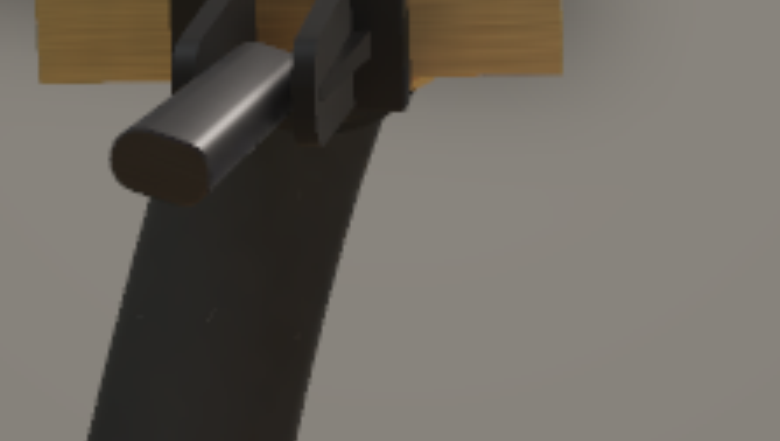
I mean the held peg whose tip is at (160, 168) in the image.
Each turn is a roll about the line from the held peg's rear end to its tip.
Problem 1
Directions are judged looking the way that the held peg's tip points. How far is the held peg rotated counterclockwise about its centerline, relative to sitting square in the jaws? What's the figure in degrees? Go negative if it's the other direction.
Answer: +19
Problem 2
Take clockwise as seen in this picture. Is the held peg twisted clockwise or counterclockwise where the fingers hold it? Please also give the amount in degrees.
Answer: clockwise, 19 deg
